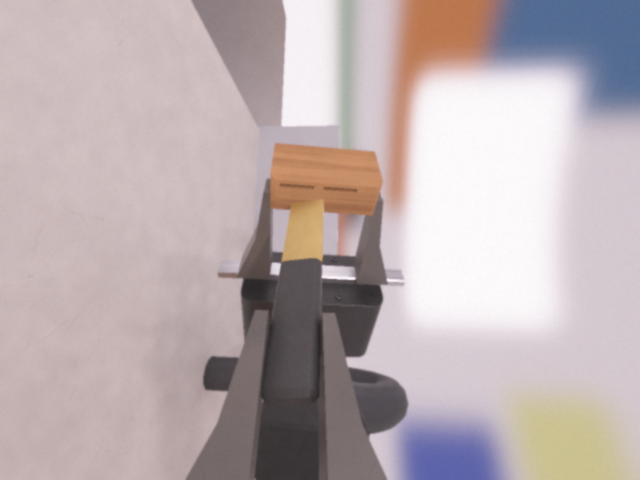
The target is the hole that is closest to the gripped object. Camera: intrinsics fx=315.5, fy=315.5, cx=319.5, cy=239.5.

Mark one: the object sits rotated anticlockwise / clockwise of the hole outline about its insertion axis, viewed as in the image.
anticlockwise
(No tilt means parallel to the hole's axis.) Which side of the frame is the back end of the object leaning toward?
Left
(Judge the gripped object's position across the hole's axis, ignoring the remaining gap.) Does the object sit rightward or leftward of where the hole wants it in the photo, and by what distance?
Rightward, 6.0 mm
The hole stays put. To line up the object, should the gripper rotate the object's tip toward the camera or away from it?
Rotate the tip 5° toward the camera.
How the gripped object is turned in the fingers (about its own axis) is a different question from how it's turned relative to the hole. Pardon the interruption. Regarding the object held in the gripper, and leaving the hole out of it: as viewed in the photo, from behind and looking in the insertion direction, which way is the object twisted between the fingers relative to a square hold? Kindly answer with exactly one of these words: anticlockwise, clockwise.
anticlockwise
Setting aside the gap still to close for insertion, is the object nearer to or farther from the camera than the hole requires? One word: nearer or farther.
farther
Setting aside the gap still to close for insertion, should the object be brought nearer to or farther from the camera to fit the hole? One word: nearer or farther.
nearer
